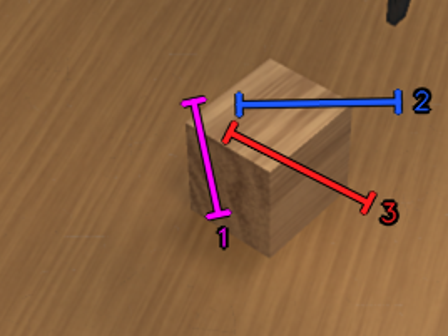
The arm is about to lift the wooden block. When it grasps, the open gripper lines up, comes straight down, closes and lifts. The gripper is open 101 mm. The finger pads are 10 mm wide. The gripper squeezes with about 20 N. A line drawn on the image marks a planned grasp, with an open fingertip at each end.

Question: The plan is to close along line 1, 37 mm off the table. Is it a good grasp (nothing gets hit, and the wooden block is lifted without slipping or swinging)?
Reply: No.
